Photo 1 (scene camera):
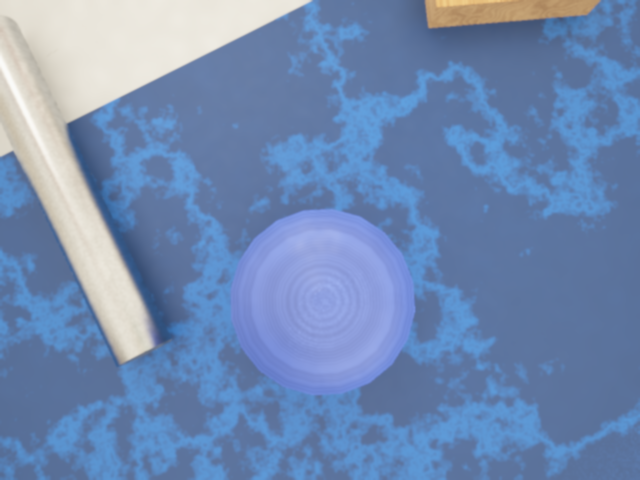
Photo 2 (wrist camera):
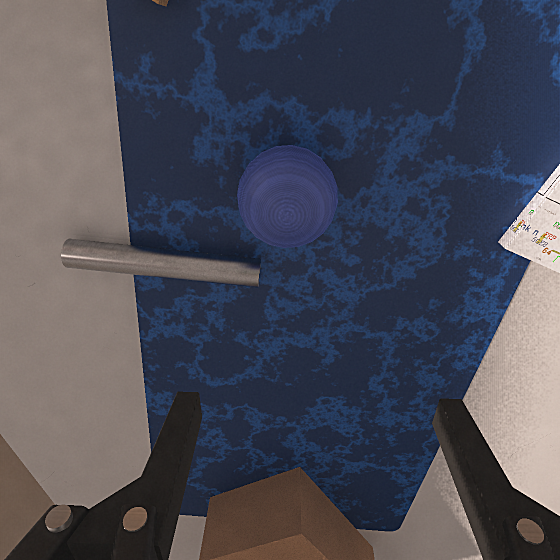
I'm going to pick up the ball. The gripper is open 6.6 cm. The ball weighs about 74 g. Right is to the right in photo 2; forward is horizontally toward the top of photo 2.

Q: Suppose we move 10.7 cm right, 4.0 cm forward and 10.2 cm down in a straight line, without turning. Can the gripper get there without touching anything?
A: Yes.
